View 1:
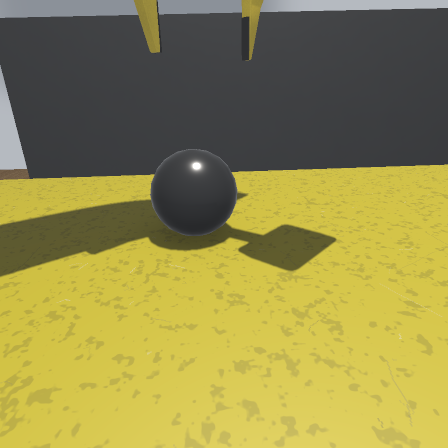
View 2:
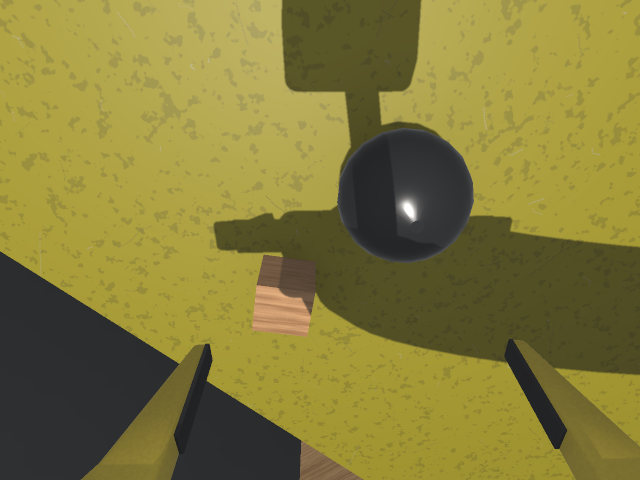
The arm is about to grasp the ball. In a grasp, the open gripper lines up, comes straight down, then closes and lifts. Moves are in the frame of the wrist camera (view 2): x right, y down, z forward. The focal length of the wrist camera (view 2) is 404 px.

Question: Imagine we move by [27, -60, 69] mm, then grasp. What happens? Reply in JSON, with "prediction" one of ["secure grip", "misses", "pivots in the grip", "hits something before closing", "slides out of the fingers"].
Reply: {"prediction": "secure grip"}
